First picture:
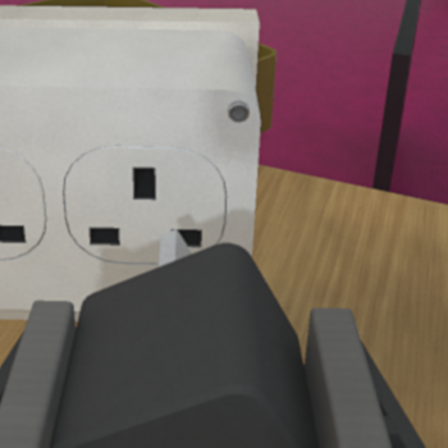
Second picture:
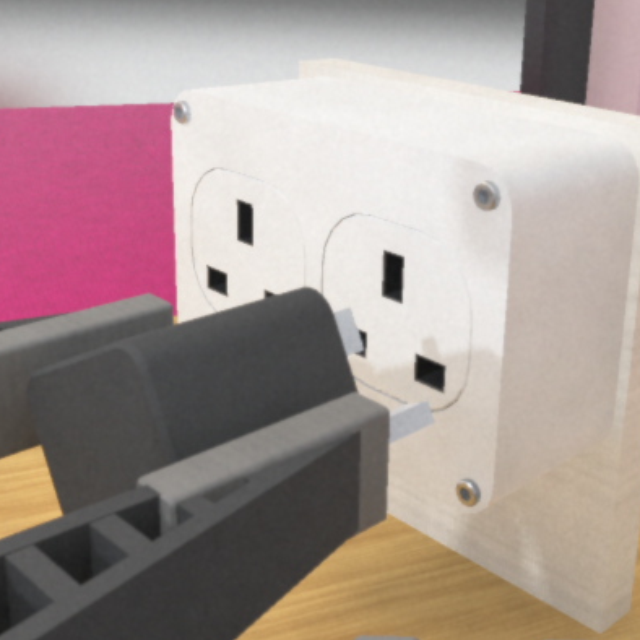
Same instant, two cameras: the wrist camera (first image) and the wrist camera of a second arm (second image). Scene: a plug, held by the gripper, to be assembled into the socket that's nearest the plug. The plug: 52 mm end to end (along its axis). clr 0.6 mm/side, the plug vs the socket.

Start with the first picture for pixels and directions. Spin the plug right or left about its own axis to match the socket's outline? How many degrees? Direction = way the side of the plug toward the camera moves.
28° right
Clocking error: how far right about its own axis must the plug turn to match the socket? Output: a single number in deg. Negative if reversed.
28
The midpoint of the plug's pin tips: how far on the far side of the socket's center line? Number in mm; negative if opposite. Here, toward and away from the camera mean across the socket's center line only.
1.7
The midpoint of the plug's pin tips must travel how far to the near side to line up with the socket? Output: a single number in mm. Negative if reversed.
1.7
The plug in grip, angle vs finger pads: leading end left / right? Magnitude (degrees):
0°
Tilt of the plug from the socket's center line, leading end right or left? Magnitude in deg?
0°
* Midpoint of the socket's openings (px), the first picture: (144,207)
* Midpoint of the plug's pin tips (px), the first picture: (191,266)
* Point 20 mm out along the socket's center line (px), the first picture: (138,259)
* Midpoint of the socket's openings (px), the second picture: (391,312)
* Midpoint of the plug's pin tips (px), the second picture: (364,369)
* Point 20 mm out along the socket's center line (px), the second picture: (314,337)
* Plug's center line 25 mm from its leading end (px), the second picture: (252,412)
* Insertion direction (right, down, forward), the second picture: [0.67, -0.19, 0.72]
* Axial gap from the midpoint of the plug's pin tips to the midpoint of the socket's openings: 19.0 mm
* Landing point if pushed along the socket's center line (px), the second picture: (436,342)
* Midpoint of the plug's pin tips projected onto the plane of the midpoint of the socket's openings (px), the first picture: (192,216)
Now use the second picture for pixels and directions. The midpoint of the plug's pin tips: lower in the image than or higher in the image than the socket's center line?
Lower
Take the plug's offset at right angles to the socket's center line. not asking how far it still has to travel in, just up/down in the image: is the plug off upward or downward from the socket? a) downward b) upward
a
